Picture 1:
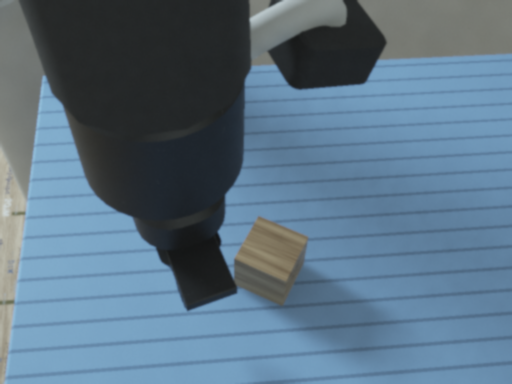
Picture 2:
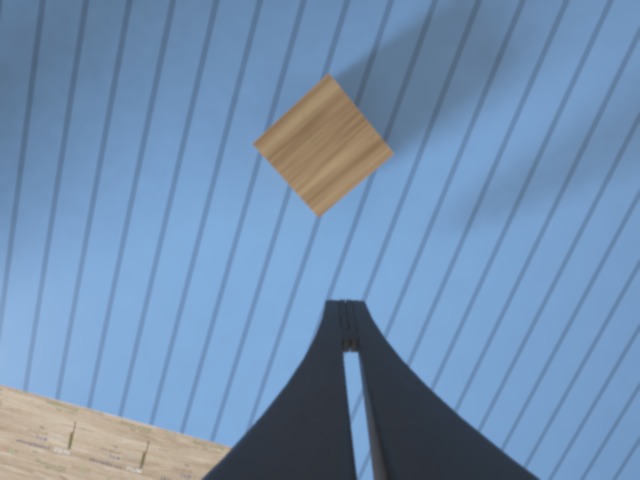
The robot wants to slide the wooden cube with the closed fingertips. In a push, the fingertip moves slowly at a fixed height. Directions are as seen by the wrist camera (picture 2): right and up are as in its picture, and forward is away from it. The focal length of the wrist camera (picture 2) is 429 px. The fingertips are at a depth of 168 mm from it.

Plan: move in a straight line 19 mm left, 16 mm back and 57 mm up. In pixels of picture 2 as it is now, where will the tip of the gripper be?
(293, 149)

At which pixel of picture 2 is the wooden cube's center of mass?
(323, 145)

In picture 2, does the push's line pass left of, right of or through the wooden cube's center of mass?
Left of it

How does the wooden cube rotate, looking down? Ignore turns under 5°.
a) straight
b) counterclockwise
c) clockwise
c
